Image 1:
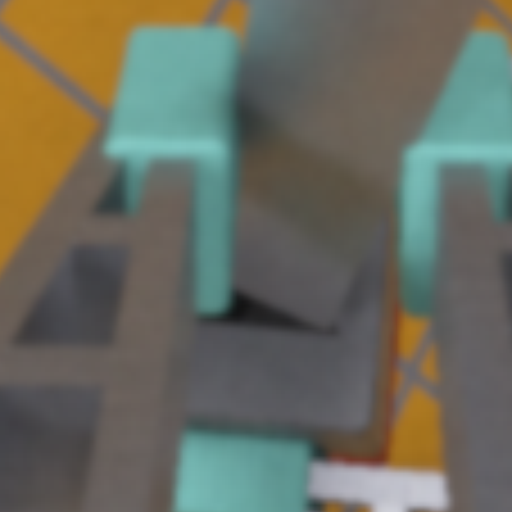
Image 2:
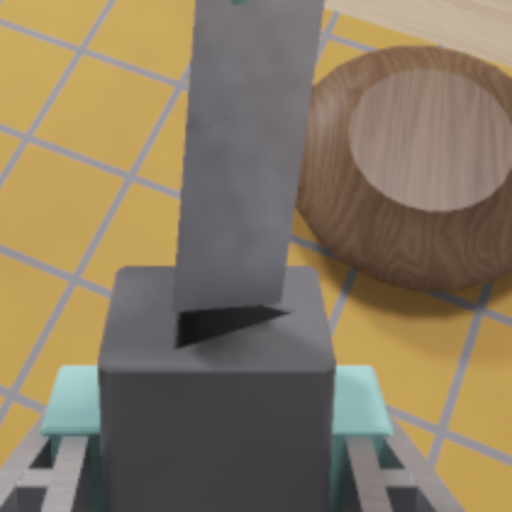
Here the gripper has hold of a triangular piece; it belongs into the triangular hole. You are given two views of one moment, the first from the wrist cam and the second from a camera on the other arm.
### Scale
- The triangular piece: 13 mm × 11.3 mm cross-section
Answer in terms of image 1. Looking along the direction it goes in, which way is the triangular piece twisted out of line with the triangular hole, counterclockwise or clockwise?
It's twisted 17° clockwise out of line.
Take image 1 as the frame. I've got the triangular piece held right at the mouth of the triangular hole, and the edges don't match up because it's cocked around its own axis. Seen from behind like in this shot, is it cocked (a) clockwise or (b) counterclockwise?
a
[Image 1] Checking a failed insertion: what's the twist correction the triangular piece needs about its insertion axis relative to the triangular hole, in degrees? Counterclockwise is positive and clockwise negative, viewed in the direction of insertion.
17°
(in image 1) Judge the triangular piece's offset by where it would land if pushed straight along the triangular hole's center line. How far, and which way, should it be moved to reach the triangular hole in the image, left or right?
2.2 mm left
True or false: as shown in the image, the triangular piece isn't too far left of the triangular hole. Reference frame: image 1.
True
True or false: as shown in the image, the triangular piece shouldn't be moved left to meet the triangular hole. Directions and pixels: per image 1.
False
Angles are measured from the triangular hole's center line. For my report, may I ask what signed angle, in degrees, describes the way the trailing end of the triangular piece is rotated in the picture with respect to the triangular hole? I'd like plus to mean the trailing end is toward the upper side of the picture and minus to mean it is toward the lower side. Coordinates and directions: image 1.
+4°
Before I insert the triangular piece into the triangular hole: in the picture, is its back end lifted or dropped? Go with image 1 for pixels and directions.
Lifted
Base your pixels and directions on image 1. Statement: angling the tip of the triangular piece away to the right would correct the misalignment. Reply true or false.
true
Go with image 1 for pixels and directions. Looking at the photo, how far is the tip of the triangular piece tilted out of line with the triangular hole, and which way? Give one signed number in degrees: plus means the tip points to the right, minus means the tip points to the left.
-9°
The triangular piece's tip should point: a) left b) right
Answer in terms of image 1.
b
